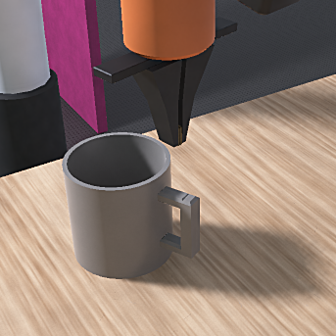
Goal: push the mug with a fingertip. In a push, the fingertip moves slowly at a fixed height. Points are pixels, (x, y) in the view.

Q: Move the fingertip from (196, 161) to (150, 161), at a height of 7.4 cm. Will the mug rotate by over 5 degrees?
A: Yes
